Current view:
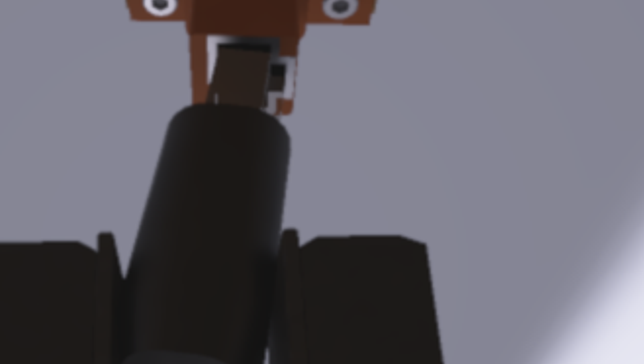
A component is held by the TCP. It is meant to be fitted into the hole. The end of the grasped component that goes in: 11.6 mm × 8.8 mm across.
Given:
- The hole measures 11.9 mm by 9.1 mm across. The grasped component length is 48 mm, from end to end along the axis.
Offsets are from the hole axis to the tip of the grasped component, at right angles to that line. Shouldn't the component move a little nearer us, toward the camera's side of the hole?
No

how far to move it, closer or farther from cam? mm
farther, 0.8 mm

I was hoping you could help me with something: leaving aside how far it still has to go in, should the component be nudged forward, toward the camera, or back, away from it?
back

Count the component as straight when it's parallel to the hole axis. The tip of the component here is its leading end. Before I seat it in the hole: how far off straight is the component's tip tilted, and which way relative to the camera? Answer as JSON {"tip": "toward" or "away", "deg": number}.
{"tip": "away", "deg": 10.3}

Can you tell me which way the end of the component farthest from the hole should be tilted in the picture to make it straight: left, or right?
Right

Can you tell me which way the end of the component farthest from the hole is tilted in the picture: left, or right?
Left
